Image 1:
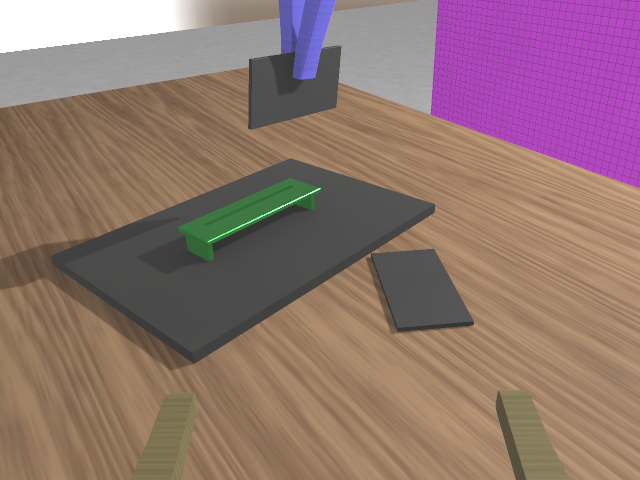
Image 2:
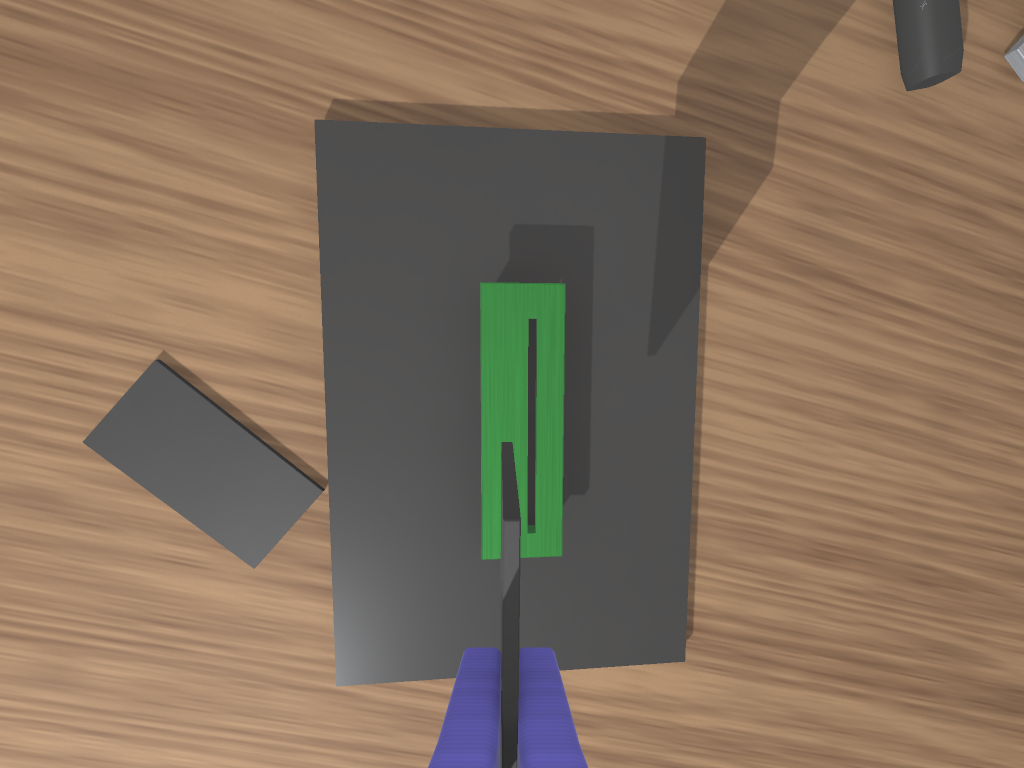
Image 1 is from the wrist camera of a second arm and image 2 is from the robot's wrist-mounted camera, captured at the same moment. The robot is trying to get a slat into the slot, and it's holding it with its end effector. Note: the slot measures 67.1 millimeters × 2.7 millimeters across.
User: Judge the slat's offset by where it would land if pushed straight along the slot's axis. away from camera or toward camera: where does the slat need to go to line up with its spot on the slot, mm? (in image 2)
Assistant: toward camera, 21 mm
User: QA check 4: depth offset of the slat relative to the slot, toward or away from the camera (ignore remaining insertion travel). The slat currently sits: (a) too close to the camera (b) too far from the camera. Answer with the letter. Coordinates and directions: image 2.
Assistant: b
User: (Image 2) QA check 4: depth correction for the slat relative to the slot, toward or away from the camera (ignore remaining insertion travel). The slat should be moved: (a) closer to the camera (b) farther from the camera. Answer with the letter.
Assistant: a
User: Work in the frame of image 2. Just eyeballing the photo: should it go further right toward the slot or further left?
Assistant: It should go further right.
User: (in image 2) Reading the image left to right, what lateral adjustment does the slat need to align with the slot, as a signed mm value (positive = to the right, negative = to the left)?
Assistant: +20 mm
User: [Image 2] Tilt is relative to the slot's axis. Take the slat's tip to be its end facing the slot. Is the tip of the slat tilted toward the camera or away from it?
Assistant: toward
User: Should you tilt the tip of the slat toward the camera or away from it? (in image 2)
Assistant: away
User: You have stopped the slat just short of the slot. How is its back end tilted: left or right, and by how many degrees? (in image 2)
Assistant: Left, 5°
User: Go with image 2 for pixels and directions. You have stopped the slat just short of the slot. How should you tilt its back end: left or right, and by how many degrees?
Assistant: Right, 5°
